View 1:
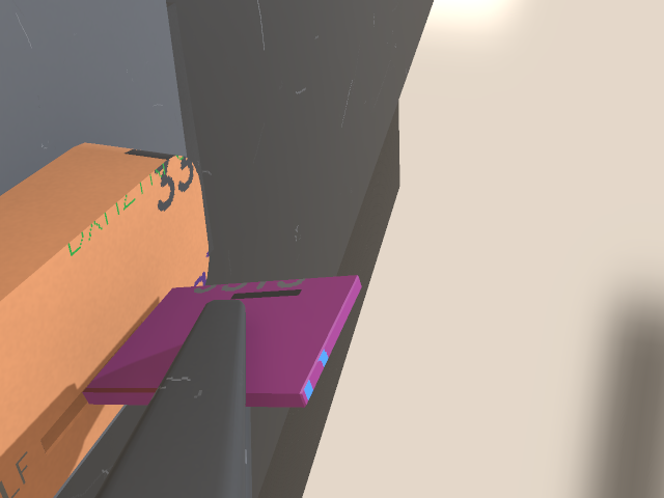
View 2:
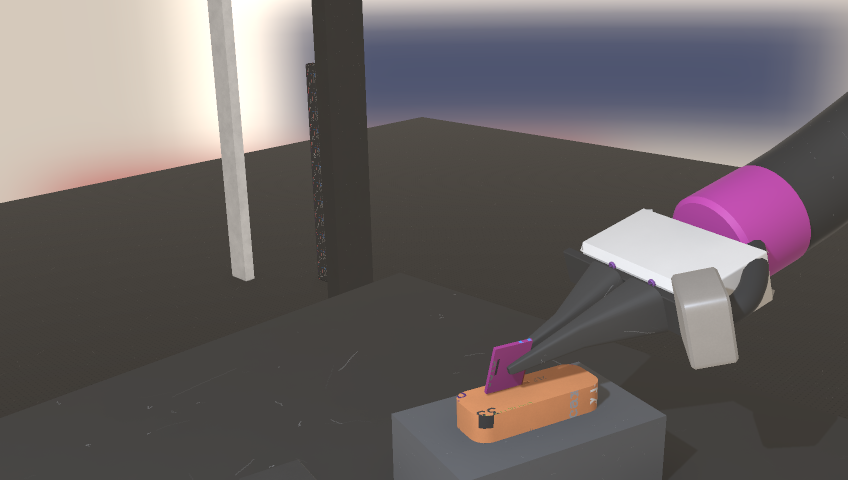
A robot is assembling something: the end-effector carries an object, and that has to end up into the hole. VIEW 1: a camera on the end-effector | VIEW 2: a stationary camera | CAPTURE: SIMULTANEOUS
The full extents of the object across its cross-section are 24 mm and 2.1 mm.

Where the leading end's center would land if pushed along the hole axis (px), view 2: x=503, y=391
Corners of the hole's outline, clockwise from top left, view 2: x=491, y=390, x=527, y=380, x=530, y=382, x=493, y=392
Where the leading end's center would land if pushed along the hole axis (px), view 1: x=123, y=338
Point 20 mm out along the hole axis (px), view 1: x=232, y=411
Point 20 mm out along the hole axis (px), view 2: x=511, y=354
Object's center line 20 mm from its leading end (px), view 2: x=509, y=360
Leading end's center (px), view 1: x=133, y=340

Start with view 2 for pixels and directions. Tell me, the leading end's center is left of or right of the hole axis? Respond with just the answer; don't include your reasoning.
Left

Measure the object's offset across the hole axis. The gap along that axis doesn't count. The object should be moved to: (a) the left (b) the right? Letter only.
b

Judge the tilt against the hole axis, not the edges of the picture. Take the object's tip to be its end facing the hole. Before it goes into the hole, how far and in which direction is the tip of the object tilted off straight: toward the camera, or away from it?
13° away from the camera
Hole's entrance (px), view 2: x=510, y=386
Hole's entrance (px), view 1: x=100, y=380
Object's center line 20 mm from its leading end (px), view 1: x=253, y=336

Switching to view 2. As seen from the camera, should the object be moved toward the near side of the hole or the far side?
far
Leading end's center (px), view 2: x=503, y=388

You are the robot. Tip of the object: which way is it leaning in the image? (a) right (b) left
b

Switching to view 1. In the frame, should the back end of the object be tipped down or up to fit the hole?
down
